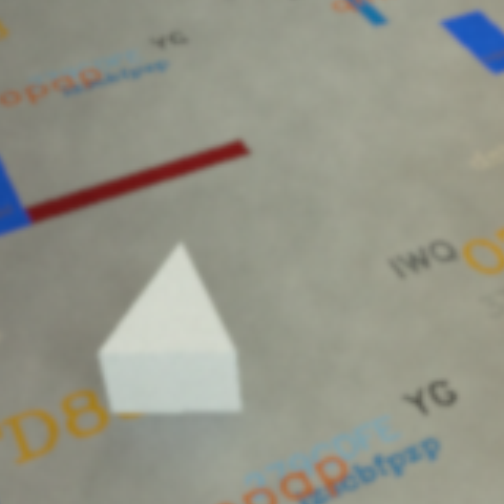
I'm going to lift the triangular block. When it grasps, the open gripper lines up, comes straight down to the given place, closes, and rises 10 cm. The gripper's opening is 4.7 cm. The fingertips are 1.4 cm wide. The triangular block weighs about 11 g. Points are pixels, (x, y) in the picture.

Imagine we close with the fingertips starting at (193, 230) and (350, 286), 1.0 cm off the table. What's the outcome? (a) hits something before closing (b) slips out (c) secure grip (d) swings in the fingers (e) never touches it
e
